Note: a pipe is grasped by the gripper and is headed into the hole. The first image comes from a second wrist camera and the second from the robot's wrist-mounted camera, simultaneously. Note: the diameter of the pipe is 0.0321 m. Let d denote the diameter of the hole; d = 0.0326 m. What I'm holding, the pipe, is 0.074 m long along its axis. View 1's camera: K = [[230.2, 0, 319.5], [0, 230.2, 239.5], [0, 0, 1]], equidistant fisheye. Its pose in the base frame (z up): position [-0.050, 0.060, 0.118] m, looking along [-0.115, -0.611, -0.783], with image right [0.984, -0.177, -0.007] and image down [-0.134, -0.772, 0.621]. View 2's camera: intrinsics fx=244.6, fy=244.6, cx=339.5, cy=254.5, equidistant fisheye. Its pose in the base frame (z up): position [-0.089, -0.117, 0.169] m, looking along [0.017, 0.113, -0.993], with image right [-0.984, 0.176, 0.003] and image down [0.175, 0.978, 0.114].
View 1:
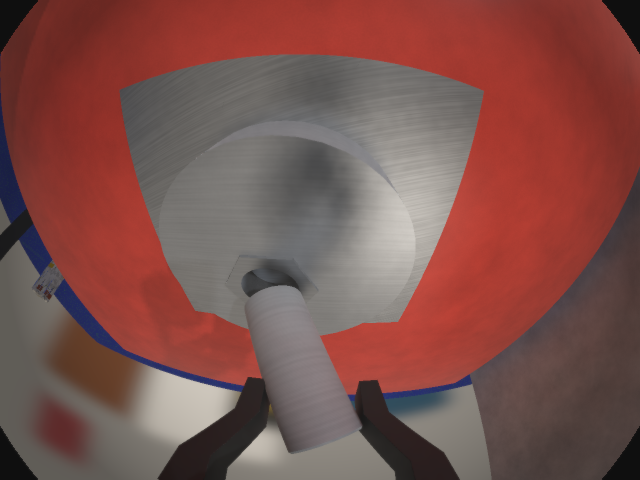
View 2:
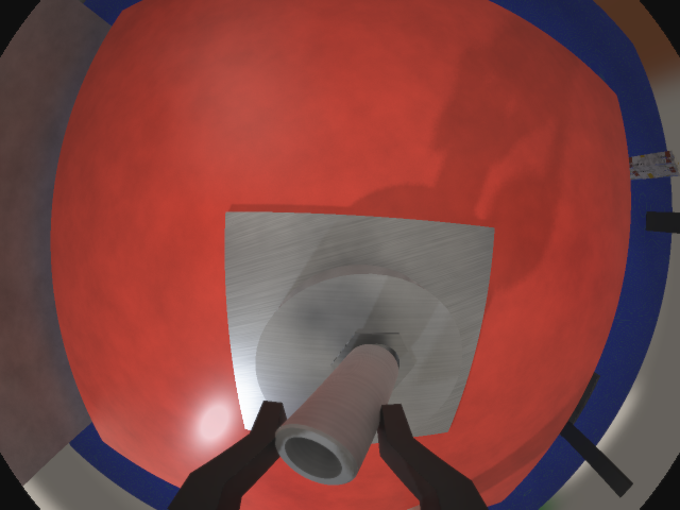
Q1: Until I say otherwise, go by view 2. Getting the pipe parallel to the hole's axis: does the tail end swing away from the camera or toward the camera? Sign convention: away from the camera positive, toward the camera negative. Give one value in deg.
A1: +9
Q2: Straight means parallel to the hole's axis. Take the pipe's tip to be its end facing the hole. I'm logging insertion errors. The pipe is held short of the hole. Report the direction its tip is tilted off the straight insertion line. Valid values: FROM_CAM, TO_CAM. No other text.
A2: FROM_CAM
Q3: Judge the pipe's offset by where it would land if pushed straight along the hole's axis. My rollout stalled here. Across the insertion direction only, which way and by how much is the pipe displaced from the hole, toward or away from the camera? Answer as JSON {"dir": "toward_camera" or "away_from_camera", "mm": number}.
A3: {"dir": "toward_camera", "mm": 4}
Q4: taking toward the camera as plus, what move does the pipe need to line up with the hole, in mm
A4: -4 mm
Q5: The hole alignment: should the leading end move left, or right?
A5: right
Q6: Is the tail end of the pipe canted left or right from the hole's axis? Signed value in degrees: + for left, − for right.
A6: +21
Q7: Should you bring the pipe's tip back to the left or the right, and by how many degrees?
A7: The left, 21°
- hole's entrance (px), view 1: (269,289)
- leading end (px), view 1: (273,305)
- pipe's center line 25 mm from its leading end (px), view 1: (287,346)
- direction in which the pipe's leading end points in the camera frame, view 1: [-0.37, -0.62, 0.69]
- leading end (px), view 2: (371,368)
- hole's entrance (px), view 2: (373,366)
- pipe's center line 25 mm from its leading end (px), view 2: (357,391)
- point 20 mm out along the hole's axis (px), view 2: (378,385)
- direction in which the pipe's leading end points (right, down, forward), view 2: [0.37, -0.04, 0.93]
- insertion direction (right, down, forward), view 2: [0.00, -0.11, 0.99]
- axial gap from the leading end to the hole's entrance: 8 mm
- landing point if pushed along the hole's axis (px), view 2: (369,362)
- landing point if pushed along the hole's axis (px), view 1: (275,293)
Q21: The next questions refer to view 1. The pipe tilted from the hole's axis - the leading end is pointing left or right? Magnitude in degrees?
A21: 22° left
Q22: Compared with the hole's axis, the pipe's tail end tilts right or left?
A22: right
